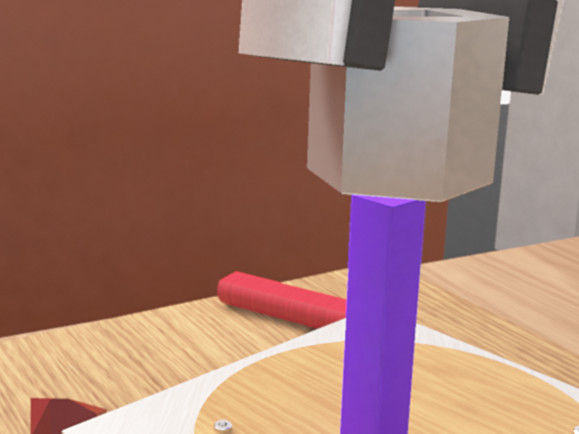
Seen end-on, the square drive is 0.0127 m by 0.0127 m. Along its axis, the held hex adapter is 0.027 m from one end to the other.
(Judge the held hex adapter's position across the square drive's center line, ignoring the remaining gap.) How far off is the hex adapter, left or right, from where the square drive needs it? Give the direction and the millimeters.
2 mm right
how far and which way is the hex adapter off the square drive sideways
2 mm right
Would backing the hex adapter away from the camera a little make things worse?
No
